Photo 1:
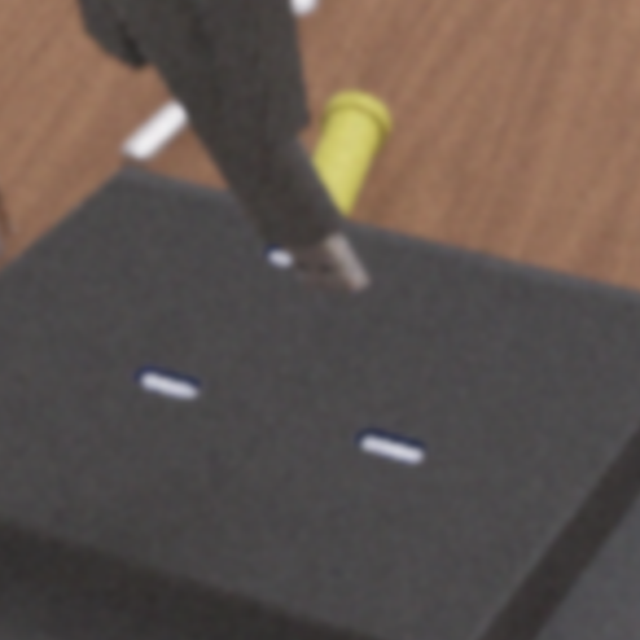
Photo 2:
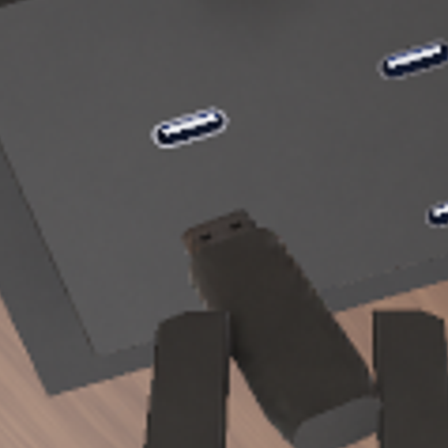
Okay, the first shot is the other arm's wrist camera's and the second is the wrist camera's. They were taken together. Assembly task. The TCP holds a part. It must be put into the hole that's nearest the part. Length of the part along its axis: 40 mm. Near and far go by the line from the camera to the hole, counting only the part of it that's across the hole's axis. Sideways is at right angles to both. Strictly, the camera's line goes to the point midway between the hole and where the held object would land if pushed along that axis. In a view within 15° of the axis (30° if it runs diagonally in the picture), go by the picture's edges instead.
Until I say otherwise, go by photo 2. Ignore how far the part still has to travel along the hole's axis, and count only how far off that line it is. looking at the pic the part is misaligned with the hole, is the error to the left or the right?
to the right
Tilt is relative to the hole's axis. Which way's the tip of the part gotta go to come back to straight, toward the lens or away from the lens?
Toward
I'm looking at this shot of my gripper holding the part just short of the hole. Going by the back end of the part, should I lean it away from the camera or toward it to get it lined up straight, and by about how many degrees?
Away from the camera, 8°
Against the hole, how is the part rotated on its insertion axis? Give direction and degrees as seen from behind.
Clockwise 6°
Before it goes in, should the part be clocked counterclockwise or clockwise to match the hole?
counterclockwise
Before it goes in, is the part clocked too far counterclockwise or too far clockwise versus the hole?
clockwise
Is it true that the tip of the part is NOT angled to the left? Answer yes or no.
no
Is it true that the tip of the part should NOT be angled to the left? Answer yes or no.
yes
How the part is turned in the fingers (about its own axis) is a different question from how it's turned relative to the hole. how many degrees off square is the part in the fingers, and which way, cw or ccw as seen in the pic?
11° ccw
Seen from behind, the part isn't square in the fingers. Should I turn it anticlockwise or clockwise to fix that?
clockwise
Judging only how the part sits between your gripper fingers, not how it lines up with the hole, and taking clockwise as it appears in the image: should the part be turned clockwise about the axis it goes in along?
Yes
